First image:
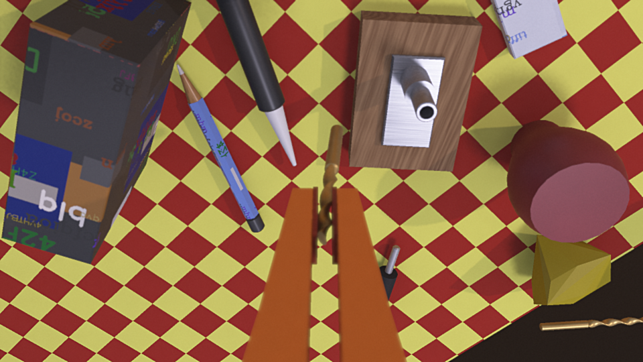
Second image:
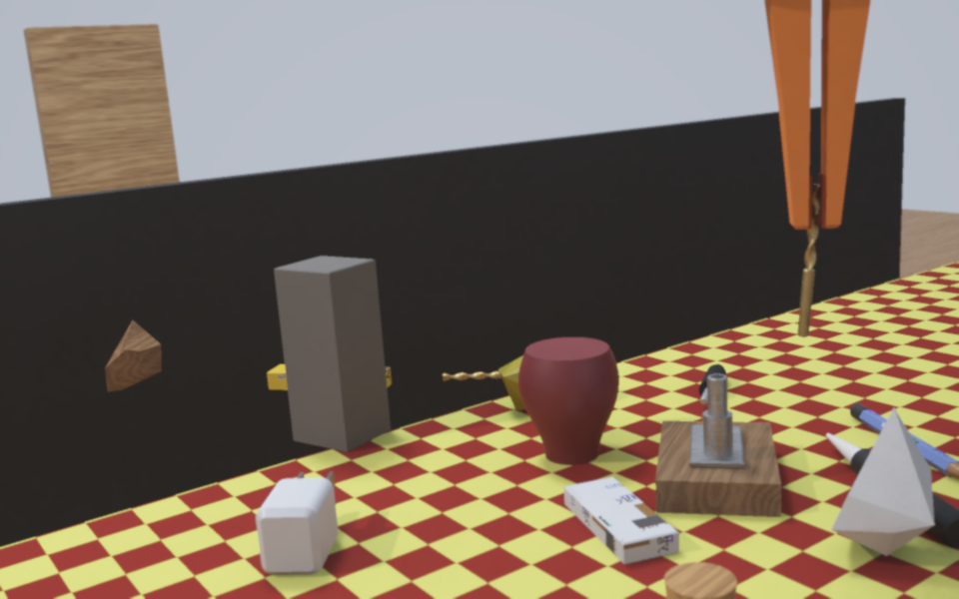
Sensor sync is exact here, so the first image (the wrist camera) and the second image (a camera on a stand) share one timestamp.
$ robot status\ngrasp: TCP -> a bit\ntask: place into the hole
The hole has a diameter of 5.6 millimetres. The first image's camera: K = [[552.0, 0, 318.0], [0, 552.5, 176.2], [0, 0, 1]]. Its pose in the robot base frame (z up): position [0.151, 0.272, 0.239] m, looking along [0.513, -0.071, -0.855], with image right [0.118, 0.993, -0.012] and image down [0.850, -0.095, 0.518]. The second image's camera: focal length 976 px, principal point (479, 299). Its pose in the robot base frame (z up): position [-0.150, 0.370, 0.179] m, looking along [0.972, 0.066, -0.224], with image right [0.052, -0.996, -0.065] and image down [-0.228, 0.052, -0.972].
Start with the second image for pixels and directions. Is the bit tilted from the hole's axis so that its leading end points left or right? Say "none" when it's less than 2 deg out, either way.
left
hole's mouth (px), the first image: (426, 112)
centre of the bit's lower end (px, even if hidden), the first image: (337, 129)
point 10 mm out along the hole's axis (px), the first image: (431, 124)
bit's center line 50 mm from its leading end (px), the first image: (325, 213)
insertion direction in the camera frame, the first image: [0.01, -0.52, 0.86]
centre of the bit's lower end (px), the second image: (802, 336)
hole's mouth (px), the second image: (717, 376)
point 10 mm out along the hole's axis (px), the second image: (717, 353)
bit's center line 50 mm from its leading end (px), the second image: (814, 212)
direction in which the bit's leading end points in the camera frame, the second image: [-0.01, 0.97, 0.24]
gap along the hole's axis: 17.1 mm
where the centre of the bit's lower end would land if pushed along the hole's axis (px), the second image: (802, 376)
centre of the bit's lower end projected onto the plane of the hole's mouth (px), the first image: (336, 109)
